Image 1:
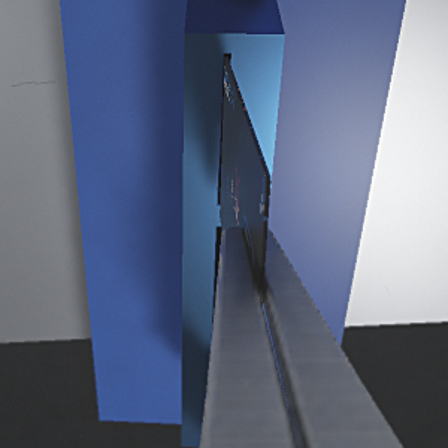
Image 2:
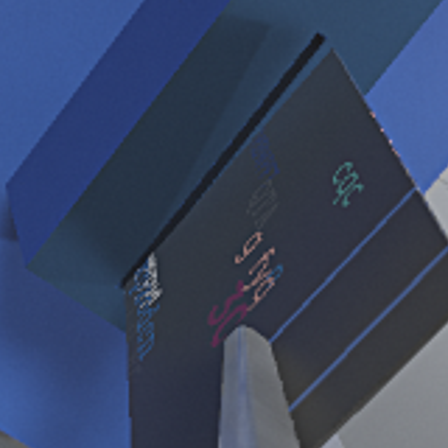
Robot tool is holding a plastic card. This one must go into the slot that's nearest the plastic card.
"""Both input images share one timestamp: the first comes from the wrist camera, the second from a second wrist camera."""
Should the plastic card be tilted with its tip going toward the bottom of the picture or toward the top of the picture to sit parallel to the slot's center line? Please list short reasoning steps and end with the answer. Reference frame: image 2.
Tip at [226, 172]
50 mm back along its center line: [259, 311]
If it were straight, that would be at [314, 284]
The difference has a component of 25.3 px toward the bottom of the picture
At about 7.0 px/mm, that's 25.3 / 7.0 = 3.6 mm
Its tail end leans asin(3.6 / 50) = 4° that way, so its tip points toward the top of the picture
Answer: down

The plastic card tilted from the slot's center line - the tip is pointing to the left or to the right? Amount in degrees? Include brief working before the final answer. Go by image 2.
Tip at [226, 172]
50 mm back along its center line: [259, 311]
If it were straight, that would be at [314, 284]
The difference has a component of 52.2 px to the left
At about 7.36 px/mm, that's 52.2 / 7.36 = 7.1 mm
Its tail end leans asin(7.1 / 50) = 8° that way, so its tip points to the right
Answer: right, 8°

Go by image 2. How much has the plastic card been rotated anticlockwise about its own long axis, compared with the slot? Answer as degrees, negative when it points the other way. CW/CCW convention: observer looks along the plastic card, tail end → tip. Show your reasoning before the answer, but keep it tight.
Across its tip, its midline runs from [131, 281] to [328, 55]
Matched to the slot, that would run from [131, 281] to [328, 55]
So it's rolled about 0°
Answer: 0

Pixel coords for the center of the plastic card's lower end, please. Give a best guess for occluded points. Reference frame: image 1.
[223, 140]

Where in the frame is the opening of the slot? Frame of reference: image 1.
[223, 134]

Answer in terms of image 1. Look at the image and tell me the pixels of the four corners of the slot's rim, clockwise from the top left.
[224, 55], [230, 56], [223, 203], [217, 202]

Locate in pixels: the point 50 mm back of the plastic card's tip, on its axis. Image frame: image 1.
[241, 215]

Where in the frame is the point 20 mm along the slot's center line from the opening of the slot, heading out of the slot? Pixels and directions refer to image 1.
[224, 167]

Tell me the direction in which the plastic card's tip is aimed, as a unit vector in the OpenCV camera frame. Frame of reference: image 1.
[0.00, -0.42, 0.91]

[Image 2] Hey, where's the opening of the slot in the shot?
[219, 166]

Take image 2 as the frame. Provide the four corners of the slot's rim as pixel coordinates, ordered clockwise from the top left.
[316, 36], [324, 42], [128, 289], [120, 284]

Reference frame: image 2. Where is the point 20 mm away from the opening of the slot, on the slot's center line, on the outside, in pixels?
[249, 203]

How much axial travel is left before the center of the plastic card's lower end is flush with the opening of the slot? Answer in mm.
4.0 mm

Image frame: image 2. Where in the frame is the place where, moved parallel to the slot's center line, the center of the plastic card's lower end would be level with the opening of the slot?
[220, 166]

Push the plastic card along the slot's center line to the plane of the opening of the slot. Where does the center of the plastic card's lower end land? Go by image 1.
[223, 134]

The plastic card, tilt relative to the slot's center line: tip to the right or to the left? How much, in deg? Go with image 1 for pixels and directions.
left, 4°

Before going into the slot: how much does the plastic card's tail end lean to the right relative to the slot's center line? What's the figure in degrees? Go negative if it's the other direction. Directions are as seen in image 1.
4

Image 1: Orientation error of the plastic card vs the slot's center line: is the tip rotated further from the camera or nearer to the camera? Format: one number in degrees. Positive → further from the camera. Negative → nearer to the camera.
8
